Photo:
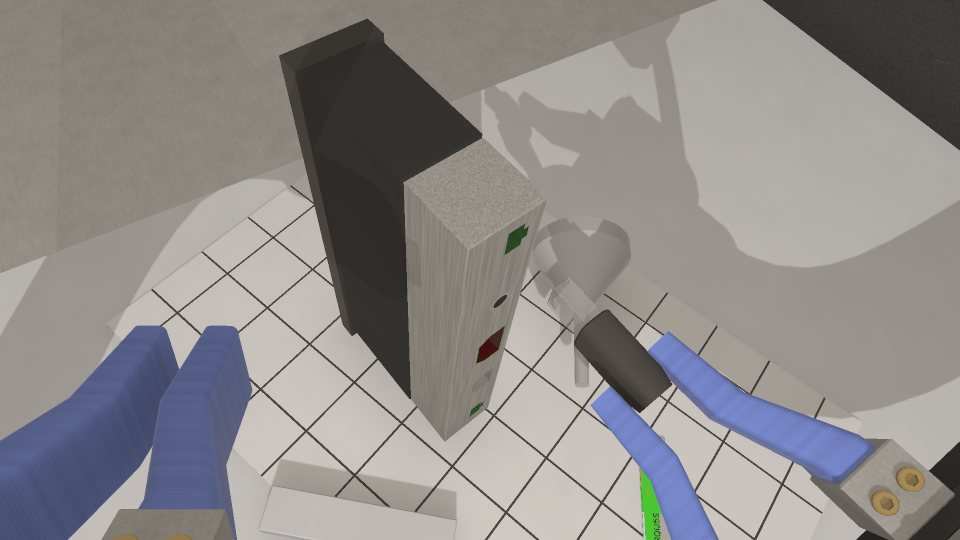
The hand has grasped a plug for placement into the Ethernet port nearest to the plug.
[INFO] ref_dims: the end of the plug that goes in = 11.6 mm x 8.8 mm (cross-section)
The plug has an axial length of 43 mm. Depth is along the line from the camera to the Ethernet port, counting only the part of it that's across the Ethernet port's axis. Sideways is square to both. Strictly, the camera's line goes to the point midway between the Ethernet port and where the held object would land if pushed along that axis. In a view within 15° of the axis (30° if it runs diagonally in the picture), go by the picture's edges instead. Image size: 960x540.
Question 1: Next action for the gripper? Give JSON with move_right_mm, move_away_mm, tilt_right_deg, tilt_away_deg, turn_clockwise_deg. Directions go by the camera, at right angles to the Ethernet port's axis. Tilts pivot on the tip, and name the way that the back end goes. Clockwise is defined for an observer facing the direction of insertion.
{"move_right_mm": 1.8, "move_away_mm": -4.7, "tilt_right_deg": 3, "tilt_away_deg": -1, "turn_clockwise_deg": 3}
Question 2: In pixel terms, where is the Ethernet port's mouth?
[514, 239]
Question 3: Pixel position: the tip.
[557, 290]
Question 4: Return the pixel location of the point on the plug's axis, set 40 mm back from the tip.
[648, 391]
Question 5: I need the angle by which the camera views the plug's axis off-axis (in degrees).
77 deg
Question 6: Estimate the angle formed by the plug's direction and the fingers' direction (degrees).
3 deg
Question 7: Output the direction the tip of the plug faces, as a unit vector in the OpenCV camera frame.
[-0.62, -0.71, 0.34]
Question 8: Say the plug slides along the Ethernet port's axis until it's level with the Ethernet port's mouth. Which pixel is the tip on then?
[514, 247]
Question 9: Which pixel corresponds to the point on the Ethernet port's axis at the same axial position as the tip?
[558, 283]
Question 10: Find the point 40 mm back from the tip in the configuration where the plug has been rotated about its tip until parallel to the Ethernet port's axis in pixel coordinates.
[653, 386]
